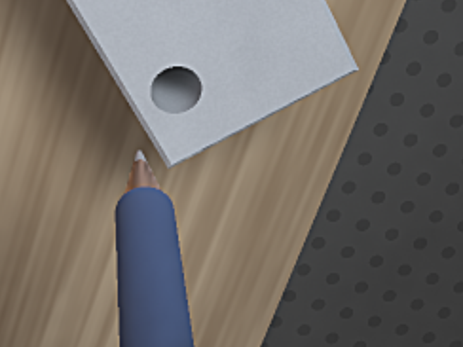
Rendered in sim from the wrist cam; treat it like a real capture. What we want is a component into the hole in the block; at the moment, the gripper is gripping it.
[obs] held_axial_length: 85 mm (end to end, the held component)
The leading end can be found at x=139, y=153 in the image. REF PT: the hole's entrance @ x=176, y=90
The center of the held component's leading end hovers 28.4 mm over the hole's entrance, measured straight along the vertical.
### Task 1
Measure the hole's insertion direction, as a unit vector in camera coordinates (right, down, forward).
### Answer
[-0.09, -0.35, 0.93]

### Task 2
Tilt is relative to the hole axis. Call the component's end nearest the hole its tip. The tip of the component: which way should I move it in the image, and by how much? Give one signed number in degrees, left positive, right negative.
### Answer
4°

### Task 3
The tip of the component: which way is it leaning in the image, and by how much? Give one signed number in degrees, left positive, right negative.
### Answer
-4°

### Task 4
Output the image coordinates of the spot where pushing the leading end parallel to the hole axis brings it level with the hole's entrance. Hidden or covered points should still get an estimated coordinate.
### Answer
x=126, y=94

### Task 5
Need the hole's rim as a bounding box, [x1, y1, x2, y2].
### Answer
[150, 66, 201, 113]

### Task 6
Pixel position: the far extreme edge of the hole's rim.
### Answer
x=182, y=112

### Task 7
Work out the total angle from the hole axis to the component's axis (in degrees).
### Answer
4
